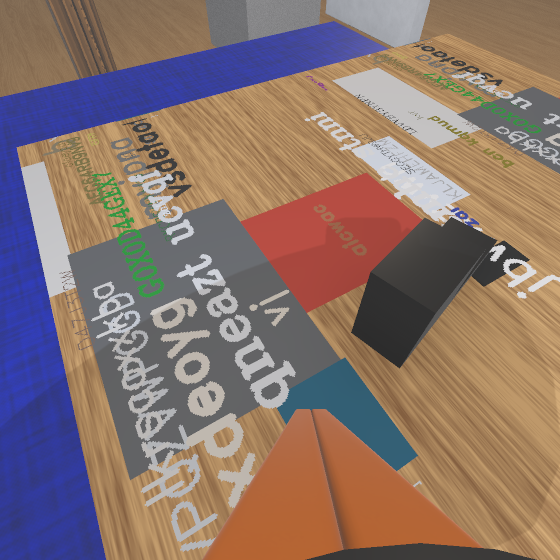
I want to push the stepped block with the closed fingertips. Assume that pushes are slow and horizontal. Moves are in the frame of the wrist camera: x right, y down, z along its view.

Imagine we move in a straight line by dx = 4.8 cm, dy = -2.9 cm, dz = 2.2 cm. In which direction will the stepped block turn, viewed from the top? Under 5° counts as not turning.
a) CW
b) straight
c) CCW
c

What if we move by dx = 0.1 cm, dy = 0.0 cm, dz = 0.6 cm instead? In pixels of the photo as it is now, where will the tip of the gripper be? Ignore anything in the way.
[311, 410]

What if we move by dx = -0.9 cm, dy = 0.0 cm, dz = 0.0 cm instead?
[283, 416]

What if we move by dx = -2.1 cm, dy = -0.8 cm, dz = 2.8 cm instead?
[254, 371]

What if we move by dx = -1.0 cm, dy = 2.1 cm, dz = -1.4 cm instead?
[280, 505]
